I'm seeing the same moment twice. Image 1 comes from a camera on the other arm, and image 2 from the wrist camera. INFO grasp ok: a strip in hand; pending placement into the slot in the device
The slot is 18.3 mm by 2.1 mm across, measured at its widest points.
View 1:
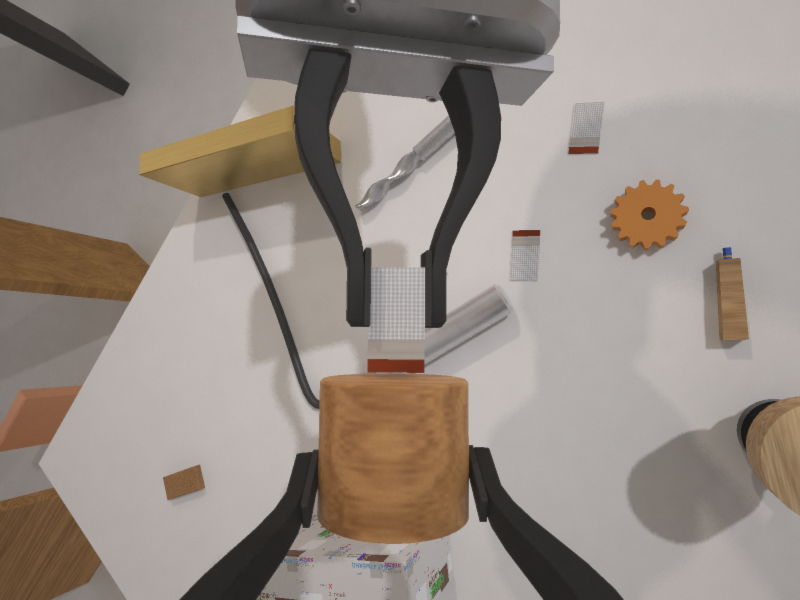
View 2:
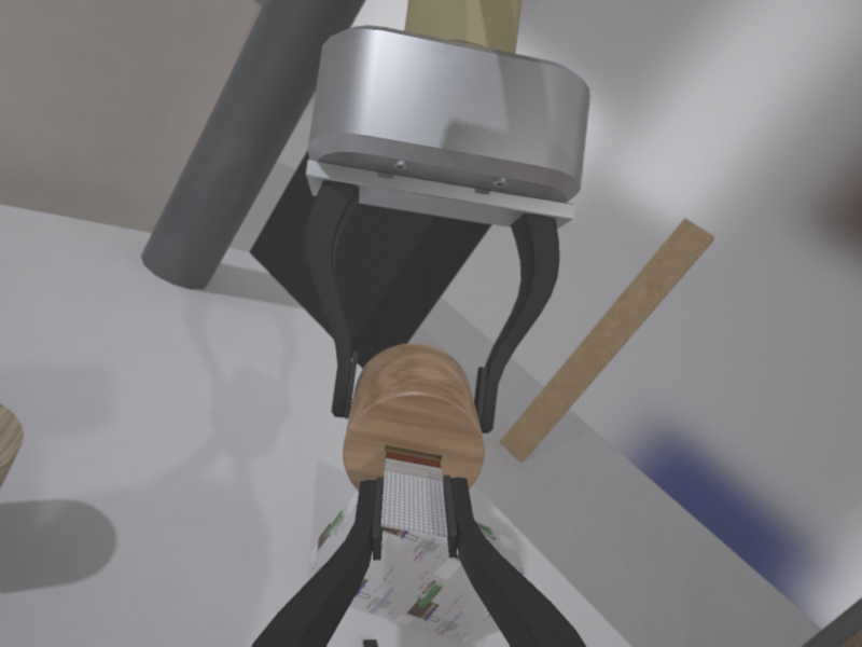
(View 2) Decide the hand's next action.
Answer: It's lined up and straight, so slide it straight in.
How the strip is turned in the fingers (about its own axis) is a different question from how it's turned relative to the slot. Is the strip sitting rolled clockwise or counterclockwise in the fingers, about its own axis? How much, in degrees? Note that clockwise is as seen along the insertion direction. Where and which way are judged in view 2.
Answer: 14.2° clockwise
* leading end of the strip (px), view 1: (396, 372)
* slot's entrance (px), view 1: (395, 378)
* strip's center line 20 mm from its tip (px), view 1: (396, 306)
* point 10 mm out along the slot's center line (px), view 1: (395, 345)
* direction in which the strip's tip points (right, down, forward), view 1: [-0.01, 1.00, -0.07]
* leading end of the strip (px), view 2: (413, 457)
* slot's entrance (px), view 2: (413, 454)
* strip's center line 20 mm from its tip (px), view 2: (413, 499)
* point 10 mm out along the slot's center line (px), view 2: (414, 473)
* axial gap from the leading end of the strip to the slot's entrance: 2 mm
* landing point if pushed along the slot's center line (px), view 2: (413, 453)
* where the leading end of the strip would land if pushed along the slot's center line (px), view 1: (395, 378)
